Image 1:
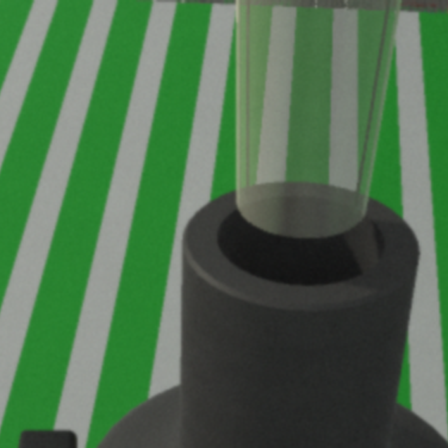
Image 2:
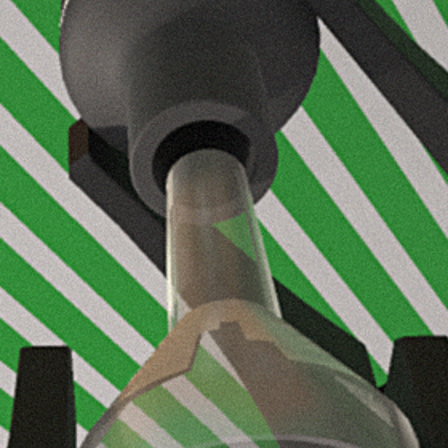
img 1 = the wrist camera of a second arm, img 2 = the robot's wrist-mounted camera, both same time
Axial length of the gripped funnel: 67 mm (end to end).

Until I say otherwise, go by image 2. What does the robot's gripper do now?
It's lined up and straight, so push it straight in.
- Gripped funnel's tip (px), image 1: (301, 203)
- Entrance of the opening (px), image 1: (300, 238)
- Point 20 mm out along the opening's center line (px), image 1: (318, 30)
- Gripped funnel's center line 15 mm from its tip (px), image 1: (314, 45)
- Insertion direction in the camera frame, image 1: [0.00, 0.77, 0.64]
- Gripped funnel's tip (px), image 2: (206, 183)
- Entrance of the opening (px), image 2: (204, 165)
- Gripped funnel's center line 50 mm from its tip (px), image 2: (238, 436)
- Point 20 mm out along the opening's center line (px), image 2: (215, 248)
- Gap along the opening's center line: 3.9 mm
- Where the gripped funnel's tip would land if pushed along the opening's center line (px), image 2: (204, 168)
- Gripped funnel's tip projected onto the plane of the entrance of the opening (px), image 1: (298, 240)
